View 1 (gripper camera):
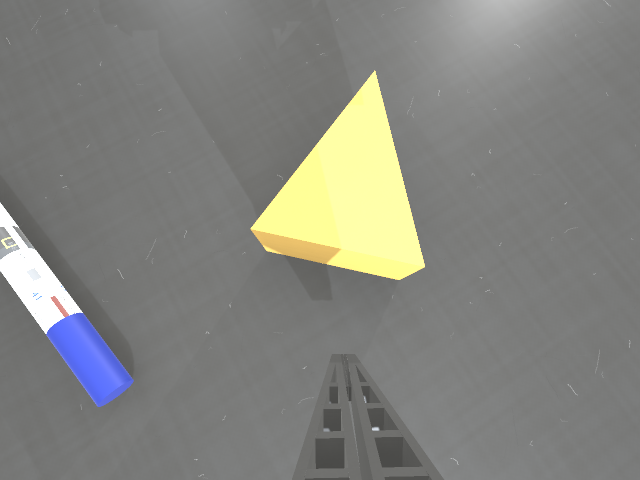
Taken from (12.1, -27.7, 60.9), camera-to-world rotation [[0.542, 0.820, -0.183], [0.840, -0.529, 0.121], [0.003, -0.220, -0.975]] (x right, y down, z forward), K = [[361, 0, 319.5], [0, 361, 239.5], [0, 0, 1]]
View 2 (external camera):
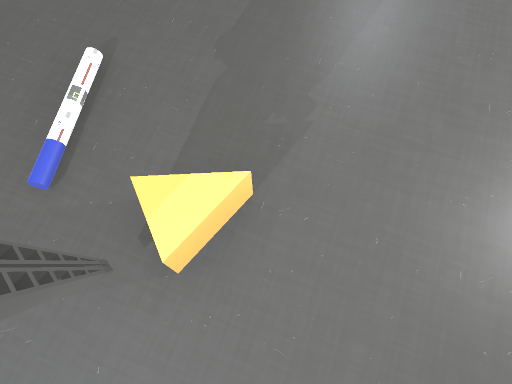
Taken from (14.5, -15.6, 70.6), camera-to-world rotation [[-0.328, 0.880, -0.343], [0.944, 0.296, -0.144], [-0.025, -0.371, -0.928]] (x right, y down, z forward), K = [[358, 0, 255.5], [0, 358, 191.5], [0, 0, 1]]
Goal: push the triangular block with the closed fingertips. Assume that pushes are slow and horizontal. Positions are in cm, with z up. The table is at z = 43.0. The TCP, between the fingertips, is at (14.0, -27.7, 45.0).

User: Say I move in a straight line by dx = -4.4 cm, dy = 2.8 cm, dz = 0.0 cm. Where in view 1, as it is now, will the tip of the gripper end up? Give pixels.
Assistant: (341, 240)

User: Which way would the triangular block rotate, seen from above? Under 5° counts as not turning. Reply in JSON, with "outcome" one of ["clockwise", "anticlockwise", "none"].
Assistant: {"outcome": "none"}

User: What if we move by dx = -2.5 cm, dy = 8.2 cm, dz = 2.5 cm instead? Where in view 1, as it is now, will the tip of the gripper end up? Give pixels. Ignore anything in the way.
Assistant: (486, 192)

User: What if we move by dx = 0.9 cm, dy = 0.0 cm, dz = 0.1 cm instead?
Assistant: (355, 380)
